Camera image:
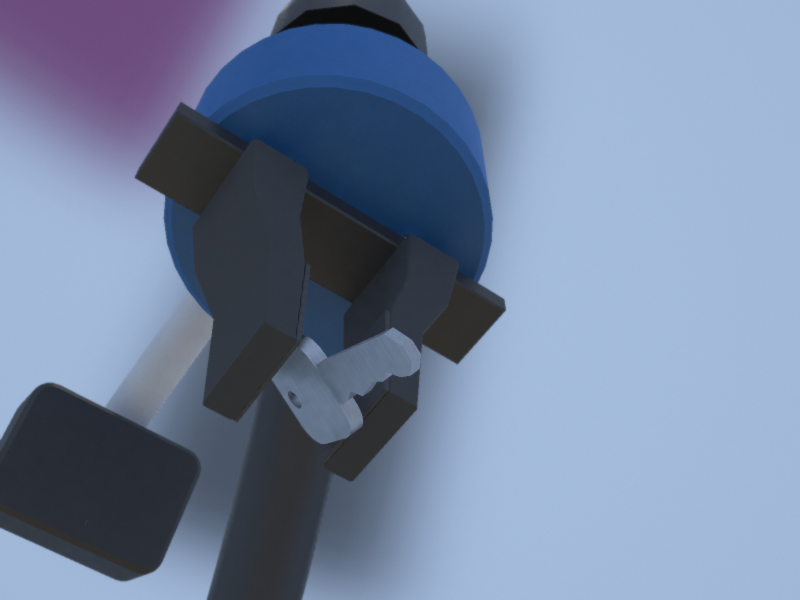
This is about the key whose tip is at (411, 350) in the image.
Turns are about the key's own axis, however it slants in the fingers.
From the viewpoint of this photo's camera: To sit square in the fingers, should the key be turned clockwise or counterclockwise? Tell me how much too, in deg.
Counterclockwise, 30°
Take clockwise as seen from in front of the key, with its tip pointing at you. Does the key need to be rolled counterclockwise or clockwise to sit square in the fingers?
Counterclockwise
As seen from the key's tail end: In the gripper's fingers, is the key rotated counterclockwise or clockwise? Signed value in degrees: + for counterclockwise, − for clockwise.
30
